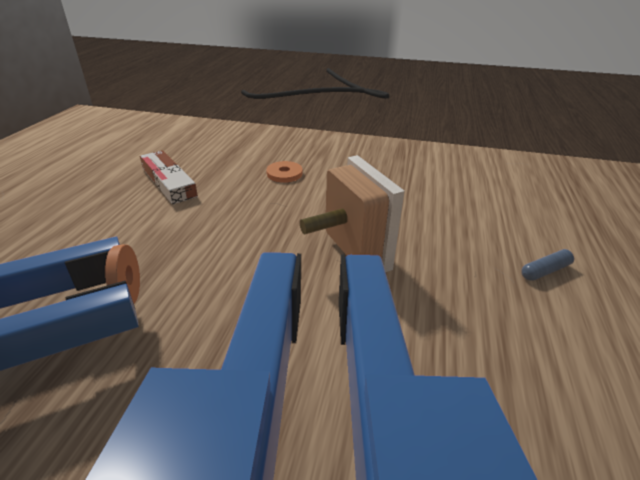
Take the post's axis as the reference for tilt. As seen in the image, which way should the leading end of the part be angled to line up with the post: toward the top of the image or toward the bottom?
top

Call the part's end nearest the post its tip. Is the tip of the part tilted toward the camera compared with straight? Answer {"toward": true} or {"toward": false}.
{"toward": true}

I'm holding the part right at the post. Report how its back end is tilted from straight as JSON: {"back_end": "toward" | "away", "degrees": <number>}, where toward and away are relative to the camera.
{"back_end": "away", "degrees": 17}
